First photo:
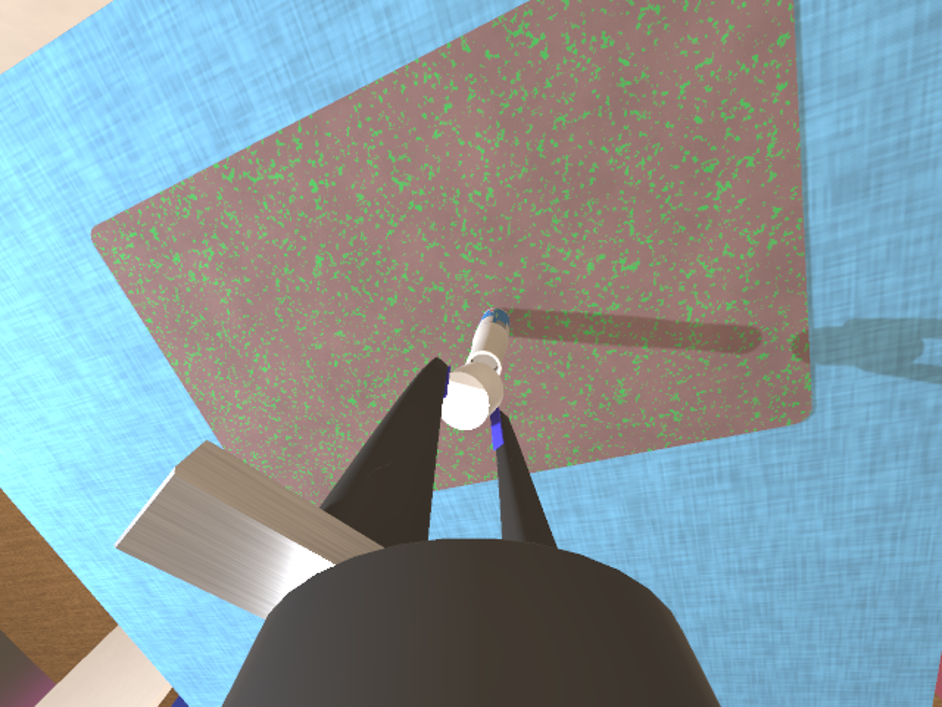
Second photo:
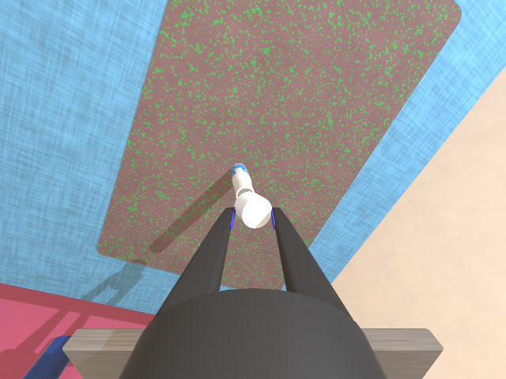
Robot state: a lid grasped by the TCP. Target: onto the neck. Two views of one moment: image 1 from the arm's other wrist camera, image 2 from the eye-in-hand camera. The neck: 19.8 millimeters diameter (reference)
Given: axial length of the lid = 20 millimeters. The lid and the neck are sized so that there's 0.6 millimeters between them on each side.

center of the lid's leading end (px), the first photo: (478, 388)
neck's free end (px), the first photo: (483, 367)
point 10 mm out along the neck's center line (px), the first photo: (481, 375)
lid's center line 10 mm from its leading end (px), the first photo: (469, 394)
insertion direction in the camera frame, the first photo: [0.14, -0.33, 0.93]
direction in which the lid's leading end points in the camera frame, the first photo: [0.39, -0.19, 0.90]
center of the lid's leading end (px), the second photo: (248, 205)
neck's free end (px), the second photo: (245, 195)
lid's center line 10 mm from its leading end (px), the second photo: (252, 209)
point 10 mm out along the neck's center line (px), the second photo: (246, 199)
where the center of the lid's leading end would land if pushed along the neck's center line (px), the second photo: (245, 195)
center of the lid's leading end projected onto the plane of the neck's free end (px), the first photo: (483, 368)
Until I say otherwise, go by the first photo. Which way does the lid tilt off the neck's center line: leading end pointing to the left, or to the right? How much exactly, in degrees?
right, 17°
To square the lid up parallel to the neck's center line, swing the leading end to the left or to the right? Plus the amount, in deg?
left, 17°
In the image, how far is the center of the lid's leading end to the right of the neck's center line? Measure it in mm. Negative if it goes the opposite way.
-0.1
